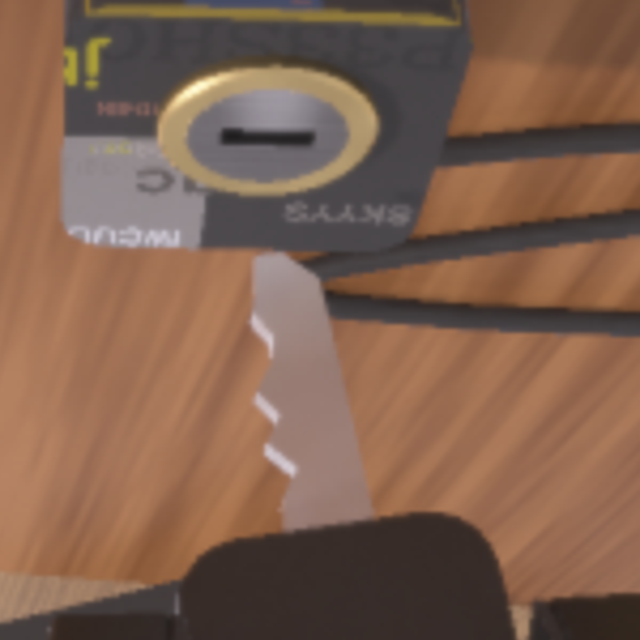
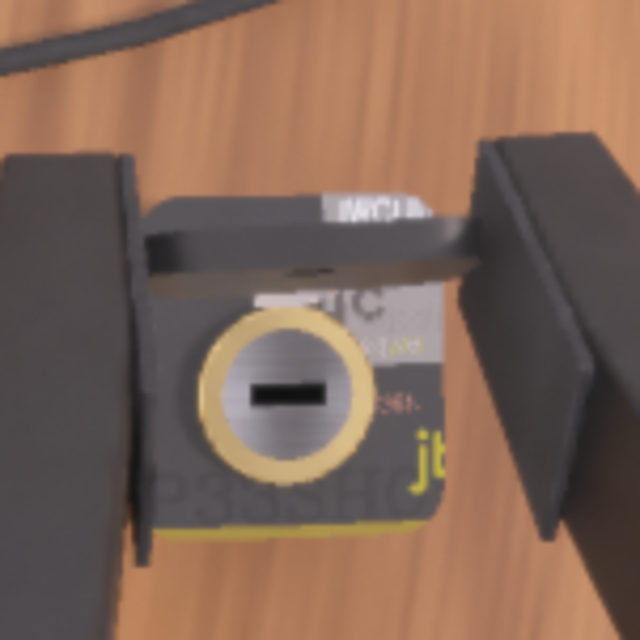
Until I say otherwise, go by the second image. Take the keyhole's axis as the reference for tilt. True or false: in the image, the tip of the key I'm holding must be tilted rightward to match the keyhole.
False

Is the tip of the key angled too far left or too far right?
Too far right

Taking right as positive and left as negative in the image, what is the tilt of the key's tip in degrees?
9°

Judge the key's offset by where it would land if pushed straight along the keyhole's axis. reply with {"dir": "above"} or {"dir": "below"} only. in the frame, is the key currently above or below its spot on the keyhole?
{"dir": "above"}

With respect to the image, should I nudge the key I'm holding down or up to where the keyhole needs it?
down

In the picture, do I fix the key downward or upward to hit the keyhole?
Fix it downward in the picture.
